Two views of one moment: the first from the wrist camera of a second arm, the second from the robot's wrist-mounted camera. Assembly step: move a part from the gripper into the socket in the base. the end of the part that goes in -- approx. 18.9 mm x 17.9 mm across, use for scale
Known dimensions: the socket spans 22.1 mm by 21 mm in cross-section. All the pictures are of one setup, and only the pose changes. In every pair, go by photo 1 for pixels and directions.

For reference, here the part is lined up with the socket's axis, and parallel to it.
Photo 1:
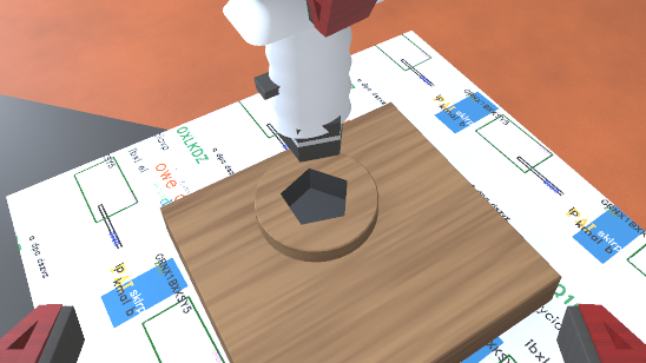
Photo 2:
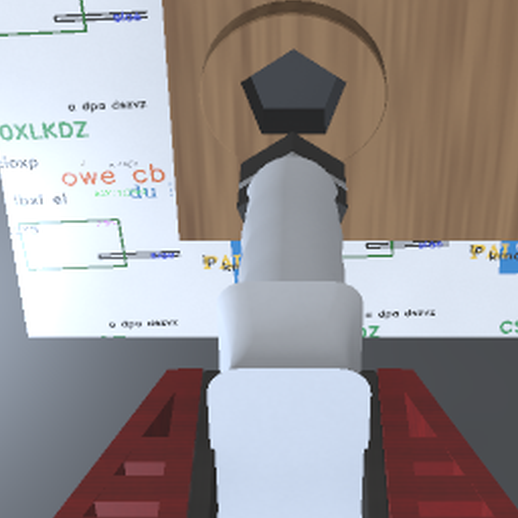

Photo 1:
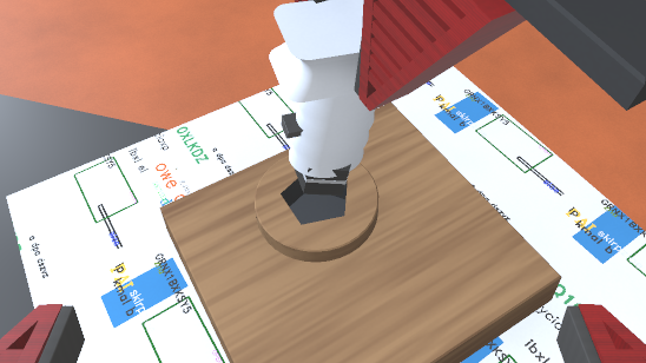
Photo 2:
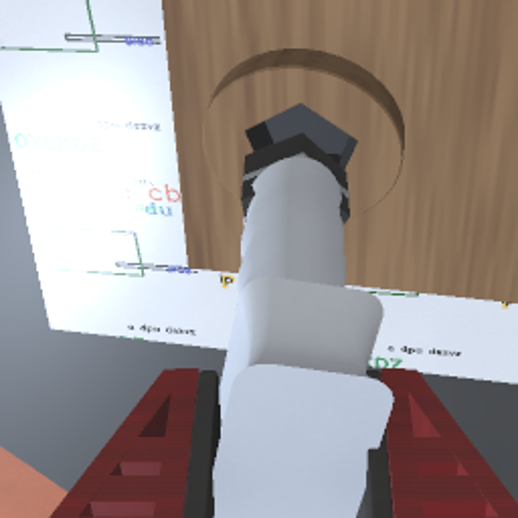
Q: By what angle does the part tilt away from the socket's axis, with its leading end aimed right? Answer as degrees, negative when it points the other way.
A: -8.9

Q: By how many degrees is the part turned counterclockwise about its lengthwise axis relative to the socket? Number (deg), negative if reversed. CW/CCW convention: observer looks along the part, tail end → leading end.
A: -10.8

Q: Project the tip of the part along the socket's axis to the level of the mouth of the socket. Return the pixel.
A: (322, 192)

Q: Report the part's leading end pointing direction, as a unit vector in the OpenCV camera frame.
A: [-0.14, 0.69, 0.71]

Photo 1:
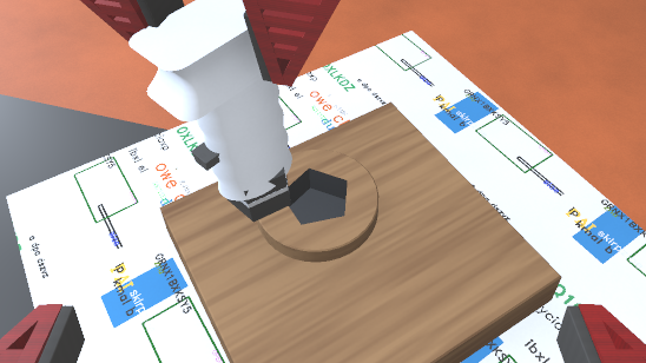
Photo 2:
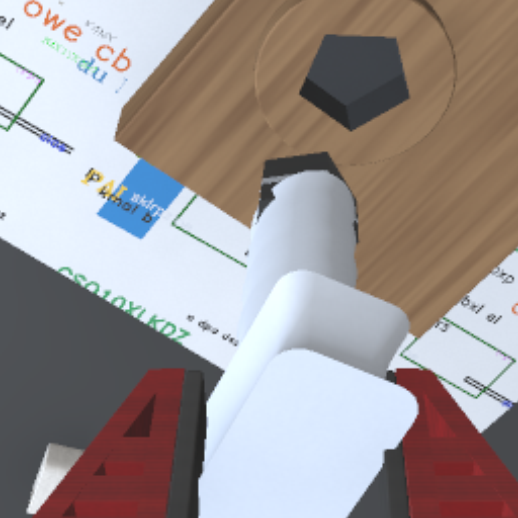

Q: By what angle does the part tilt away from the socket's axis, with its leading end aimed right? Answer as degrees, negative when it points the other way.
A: 4.1

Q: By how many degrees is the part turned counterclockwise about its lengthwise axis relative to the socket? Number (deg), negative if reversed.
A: 14.4

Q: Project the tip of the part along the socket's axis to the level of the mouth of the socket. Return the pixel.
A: (265, 225)

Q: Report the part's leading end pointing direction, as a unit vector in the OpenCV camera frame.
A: [0.09, 0.77, 0.63]

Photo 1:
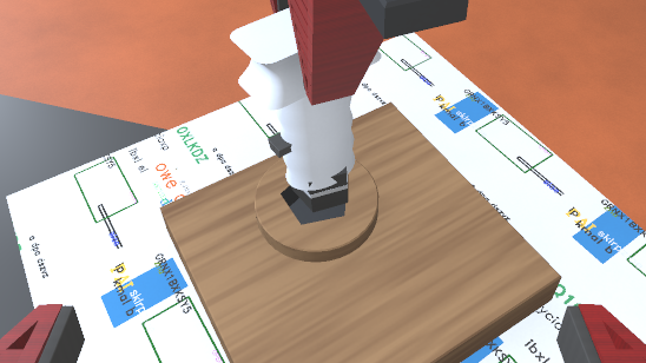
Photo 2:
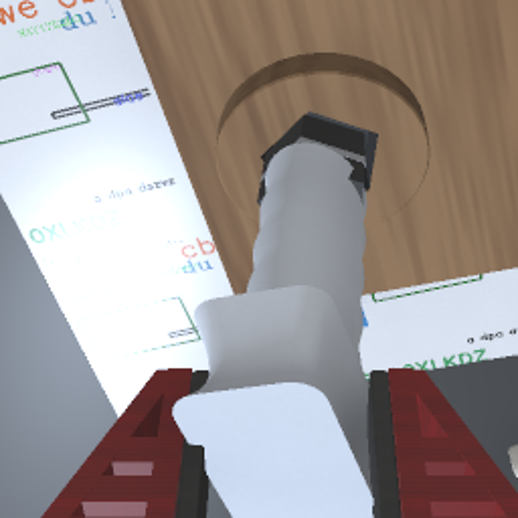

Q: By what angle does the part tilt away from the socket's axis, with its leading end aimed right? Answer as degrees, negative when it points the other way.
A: 2.5

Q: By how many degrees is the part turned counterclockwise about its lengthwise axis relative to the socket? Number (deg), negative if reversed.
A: 4.3

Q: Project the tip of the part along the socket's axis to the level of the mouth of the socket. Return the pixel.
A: (323, 192)

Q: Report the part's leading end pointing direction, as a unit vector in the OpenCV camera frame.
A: [0.07, 0.81, 0.59]
